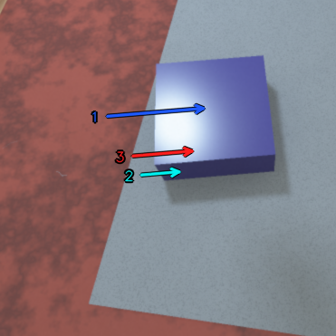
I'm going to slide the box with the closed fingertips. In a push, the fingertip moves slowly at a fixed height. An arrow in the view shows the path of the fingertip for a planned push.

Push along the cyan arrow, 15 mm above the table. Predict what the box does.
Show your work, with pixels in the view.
The push goes from [141, 174] to [178, 171].
In the view, it goes mostly right.
The center of mass is at [214, 117].
The push's line passes below the center of mass.
Pushing right, below the center of mass, turns it counterclockwise.
Answer: It slides, and turns counterclockwise by about 15° (seen from above).
